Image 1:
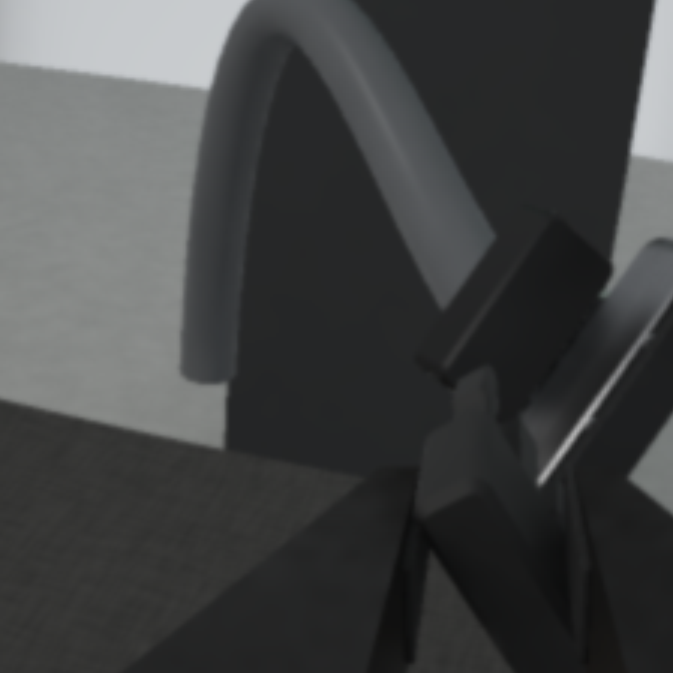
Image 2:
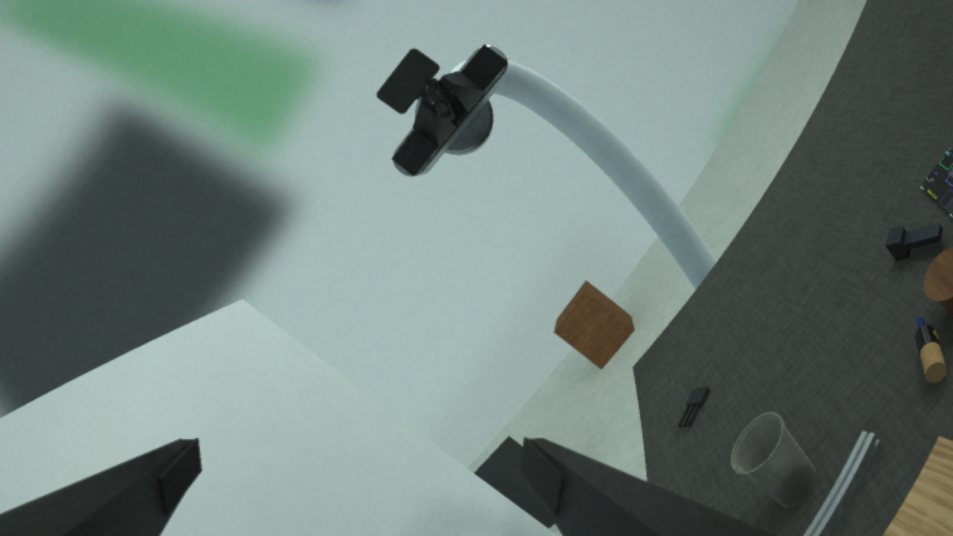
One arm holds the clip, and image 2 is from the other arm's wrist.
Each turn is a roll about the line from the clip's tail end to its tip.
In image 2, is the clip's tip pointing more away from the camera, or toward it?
Toward

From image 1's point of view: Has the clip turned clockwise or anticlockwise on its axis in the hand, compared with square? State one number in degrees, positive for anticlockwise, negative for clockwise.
30

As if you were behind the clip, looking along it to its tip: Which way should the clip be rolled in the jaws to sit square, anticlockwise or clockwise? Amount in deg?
Clockwise, 30°

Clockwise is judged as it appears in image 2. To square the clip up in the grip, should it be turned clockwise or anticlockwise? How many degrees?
Anticlockwise, 30°

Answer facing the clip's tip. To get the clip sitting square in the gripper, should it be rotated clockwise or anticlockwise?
Anticlockwise
